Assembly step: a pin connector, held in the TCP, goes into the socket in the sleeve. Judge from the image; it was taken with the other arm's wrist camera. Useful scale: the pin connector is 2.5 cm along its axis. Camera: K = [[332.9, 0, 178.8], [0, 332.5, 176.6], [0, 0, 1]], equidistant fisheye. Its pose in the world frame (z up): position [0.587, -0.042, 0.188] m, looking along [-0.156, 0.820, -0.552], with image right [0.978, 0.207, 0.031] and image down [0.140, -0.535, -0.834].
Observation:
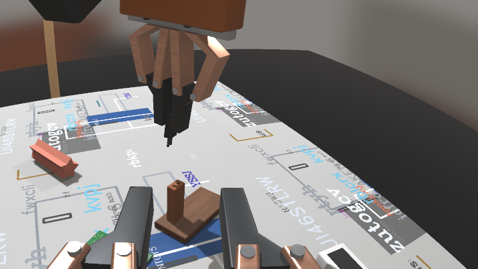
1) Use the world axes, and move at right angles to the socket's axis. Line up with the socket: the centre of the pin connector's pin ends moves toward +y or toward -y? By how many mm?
-y, 17 mm
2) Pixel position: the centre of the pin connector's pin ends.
(169, 145)
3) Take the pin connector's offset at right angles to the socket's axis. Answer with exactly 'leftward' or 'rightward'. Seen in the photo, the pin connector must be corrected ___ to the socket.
rightward
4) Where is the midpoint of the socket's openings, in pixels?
(176, 184)
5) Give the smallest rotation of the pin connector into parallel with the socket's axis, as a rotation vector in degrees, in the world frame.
[8, -3, 0]
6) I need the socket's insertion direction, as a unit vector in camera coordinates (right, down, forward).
[-0.03, 0.83, 0.55]
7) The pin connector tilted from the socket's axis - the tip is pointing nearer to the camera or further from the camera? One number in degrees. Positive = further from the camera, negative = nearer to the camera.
-7
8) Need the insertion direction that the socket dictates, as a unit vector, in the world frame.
[0.00, 0.00, -1.00]
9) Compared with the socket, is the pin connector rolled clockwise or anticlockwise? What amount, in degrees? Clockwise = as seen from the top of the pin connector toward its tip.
Can't tell exactly from this view: somewhere between 21° clockwise and 27° anticlockwise. I'd look again from closer, or from another side.
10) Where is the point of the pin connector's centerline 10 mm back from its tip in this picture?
(170, 133)
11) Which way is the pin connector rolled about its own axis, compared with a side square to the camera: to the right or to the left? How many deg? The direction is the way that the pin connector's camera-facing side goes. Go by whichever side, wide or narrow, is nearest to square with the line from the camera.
Hard to tell from this view: somewhere between 59° left and 11° left. A closer look or another angle would help.
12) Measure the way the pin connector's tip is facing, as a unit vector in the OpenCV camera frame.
[-0.12, 0.89, 0.44]
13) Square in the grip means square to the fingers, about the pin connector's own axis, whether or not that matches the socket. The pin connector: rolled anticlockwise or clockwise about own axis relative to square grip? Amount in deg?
Hard to tell from this view: probably between 12° clockwise and 37° anticlockwise. A closer look or another angle would help.
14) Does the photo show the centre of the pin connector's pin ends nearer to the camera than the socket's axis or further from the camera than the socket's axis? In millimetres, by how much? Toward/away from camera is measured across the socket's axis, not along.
Further, 19 mm
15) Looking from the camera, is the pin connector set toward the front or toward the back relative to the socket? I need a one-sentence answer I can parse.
It is set toward the back.
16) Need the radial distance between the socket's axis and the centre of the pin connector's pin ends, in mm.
20 mm
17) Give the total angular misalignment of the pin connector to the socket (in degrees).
9°
